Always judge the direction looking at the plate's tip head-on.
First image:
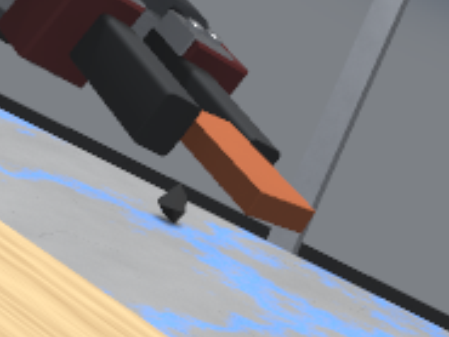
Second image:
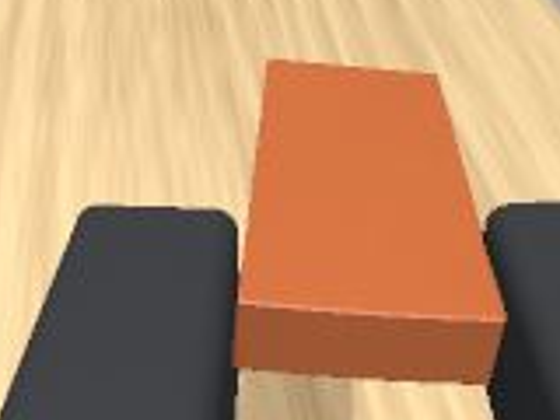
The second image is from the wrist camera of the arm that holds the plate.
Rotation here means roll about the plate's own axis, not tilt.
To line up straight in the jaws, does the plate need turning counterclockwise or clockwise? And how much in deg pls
6 degrees clockwise
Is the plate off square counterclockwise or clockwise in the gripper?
counterclockwise
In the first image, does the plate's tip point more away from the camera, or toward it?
toward
